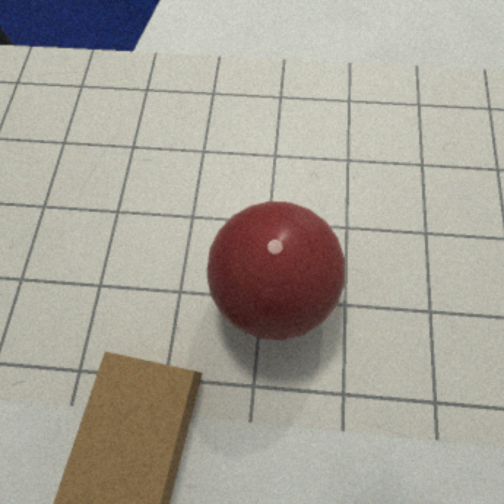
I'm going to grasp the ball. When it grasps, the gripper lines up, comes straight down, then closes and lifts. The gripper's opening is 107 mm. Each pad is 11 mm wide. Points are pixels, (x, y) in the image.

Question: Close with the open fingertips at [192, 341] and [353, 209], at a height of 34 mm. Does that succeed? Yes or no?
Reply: Yes
